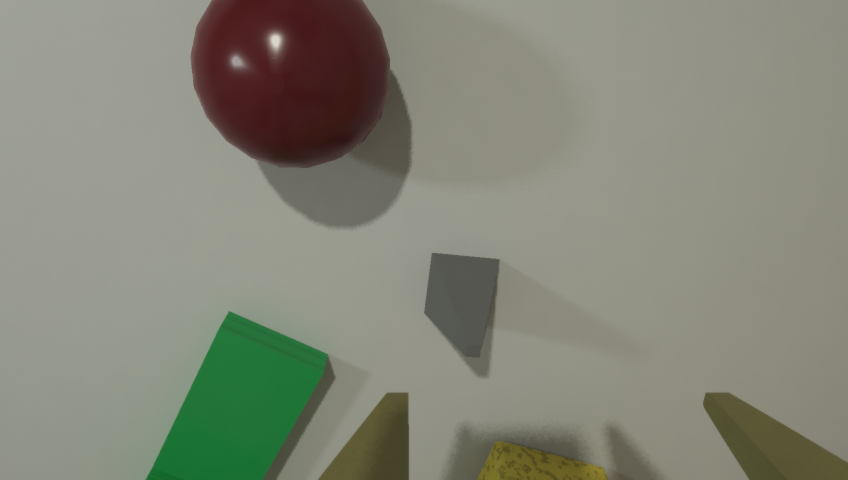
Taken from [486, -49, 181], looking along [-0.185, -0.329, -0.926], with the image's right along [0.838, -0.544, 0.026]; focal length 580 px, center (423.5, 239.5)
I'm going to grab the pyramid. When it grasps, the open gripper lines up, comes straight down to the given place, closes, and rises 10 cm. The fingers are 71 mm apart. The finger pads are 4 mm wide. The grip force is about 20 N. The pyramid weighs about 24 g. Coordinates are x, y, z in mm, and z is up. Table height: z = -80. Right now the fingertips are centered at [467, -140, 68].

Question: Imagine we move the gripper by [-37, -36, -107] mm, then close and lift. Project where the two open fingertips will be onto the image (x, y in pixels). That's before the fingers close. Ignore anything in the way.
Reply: [383, 339] and [543, 339]

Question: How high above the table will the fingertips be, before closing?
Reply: 41 mm

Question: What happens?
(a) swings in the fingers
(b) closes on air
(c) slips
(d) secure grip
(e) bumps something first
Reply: d
